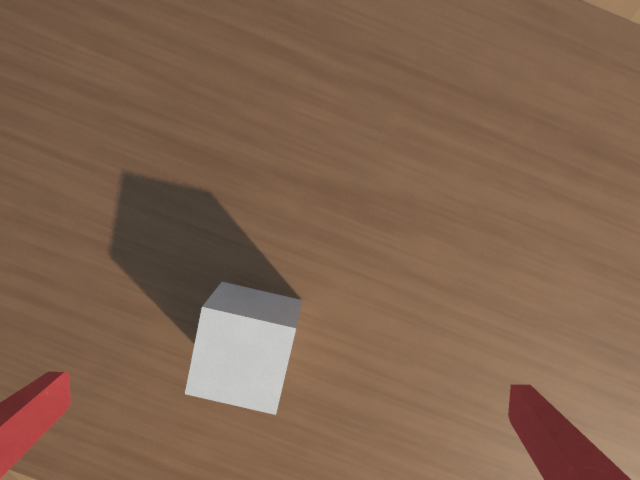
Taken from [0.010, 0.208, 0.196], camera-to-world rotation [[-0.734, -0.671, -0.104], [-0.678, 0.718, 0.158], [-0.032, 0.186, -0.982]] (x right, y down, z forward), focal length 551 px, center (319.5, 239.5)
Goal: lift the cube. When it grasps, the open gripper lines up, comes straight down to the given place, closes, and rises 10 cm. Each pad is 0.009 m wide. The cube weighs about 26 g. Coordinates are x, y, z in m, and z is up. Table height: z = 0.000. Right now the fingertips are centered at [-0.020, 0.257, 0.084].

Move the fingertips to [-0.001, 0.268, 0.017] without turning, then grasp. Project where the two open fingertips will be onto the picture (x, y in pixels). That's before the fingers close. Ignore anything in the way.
[101, 287] and [387, 293]

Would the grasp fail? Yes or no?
Yes
